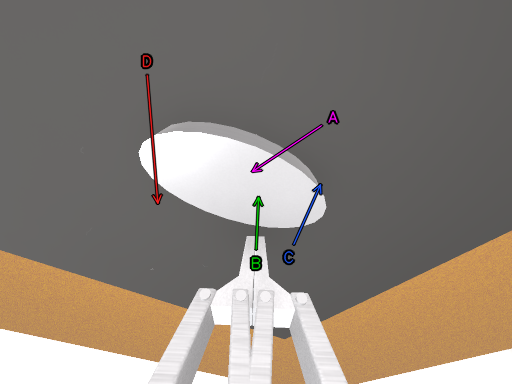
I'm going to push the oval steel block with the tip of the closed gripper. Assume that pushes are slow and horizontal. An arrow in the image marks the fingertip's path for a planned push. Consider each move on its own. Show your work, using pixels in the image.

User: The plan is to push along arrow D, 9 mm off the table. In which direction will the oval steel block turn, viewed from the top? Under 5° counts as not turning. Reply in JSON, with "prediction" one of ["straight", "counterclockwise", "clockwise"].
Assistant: Center of mass: (241, 178)
Path: (147, 75) to (157, 203)
Looking along the push, its line passes 39 mm right of the center of mass.
Pushing on the right turns it counterclockwise.
Answer: {"prediction": "counterclockwise"}

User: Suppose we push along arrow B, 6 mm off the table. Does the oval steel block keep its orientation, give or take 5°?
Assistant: Center of mass: (241, 178)
Path: (256, 249) to (258, 197)
Looking along the push, its line passes 9 mm right of the center of mass.
Pushing on the right turns it counterclockwise.
Answer: No
